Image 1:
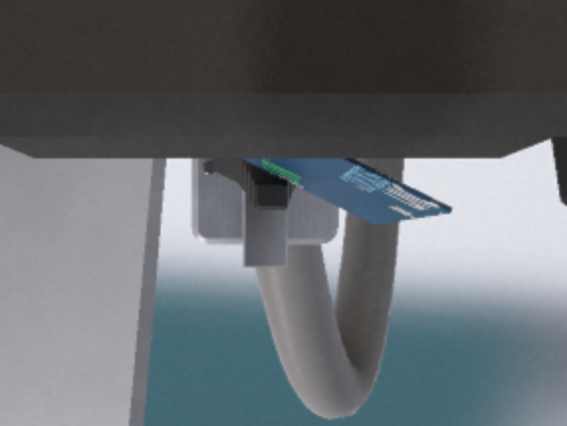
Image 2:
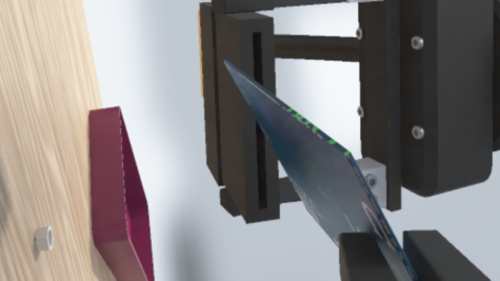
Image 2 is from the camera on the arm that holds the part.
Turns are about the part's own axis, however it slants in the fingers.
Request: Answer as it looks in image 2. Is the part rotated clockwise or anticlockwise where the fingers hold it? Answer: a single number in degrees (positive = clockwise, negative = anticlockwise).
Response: -27
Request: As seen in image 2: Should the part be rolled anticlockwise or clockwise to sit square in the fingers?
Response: clockwise
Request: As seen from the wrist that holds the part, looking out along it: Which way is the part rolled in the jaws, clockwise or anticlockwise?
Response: anticlockwise
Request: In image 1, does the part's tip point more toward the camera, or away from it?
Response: toward
